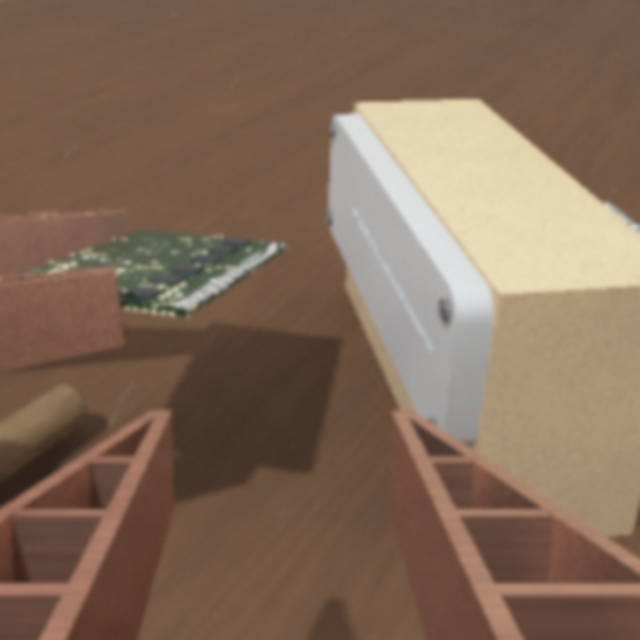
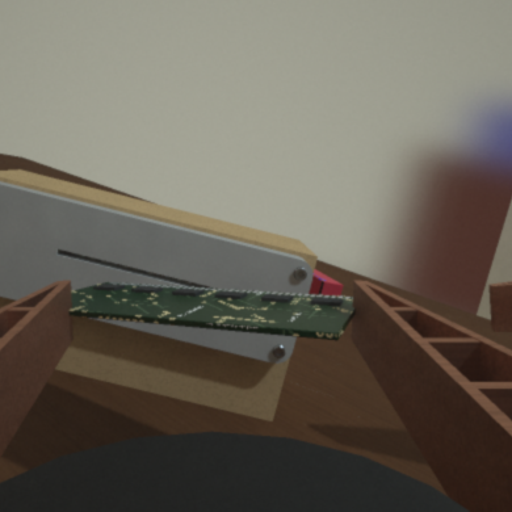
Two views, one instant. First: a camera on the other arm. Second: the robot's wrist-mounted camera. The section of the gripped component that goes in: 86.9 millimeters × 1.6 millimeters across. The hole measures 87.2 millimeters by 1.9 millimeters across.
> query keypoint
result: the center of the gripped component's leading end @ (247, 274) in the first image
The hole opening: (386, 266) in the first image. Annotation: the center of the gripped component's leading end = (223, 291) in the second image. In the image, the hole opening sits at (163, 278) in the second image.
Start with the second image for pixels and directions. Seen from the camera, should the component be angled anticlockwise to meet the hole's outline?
No
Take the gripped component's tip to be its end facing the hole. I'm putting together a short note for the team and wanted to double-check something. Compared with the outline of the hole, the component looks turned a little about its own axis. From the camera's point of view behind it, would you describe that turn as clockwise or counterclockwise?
Counterclockwise
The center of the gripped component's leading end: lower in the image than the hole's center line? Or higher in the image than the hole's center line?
Higher
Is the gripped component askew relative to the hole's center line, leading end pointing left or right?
Right
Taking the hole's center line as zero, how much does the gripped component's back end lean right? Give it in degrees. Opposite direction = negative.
-22.4
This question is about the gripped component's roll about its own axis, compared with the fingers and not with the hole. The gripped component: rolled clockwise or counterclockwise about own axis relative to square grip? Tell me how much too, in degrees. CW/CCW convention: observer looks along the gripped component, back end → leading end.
Counterclockwise, 0.2°
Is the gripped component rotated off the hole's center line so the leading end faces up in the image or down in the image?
Down
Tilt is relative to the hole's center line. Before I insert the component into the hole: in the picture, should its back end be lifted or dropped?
Dropped
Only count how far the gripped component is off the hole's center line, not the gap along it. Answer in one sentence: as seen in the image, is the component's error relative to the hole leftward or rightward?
Its error is rightward.
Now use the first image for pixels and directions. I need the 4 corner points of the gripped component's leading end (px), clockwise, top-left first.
(192, 307), (286, 244), (286, 250), (192, 315)
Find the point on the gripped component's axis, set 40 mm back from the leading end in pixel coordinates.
(100, 257)
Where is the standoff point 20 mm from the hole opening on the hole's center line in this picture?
(316, 270)
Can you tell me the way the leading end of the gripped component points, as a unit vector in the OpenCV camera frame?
[0.97, 0.11, -0.22]
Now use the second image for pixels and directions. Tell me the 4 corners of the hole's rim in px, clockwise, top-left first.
(62, 250), (265, 300), (263, 305), (61, 255)
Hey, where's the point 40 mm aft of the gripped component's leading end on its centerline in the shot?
(167, 315)
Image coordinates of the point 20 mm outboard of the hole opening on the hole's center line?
(159, 290)
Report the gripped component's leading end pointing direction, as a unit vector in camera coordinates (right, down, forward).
[0.37, 0.00, 0.93]
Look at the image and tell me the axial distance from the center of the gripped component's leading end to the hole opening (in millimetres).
41.8 mm
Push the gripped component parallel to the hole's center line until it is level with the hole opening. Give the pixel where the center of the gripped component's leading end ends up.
(220, 265)
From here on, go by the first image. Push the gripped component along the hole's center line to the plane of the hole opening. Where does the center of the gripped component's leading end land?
(408, 264)
